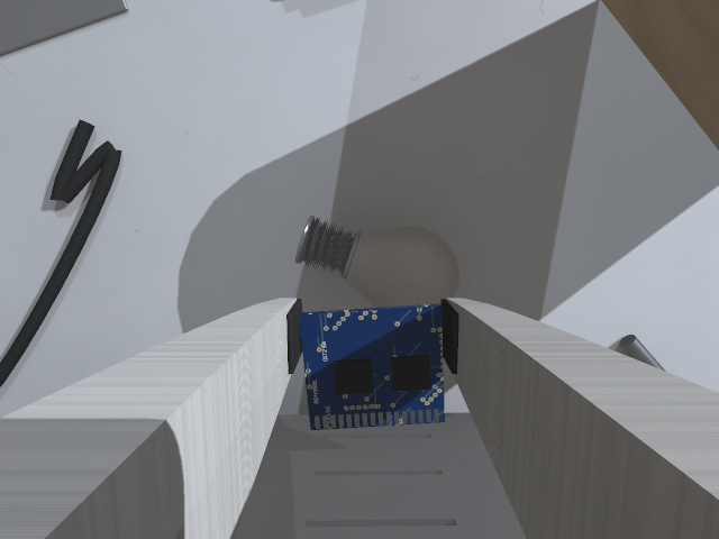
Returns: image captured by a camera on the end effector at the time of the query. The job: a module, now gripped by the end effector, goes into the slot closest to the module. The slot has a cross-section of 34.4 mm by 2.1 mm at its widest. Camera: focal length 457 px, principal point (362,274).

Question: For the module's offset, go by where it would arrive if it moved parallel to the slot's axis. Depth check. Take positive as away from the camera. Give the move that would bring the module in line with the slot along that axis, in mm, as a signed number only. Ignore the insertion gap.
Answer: +5

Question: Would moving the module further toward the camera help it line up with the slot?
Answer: No

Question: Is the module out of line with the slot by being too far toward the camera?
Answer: Yes

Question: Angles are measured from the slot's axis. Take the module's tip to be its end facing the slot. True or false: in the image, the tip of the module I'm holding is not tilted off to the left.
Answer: True

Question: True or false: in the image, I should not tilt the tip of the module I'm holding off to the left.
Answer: False

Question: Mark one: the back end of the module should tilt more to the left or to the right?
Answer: right

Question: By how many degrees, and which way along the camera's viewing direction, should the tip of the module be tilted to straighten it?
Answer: 4° toward the camera

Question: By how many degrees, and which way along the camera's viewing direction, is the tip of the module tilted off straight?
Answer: 4° away from the camera

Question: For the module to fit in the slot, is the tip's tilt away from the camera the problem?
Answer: Yes
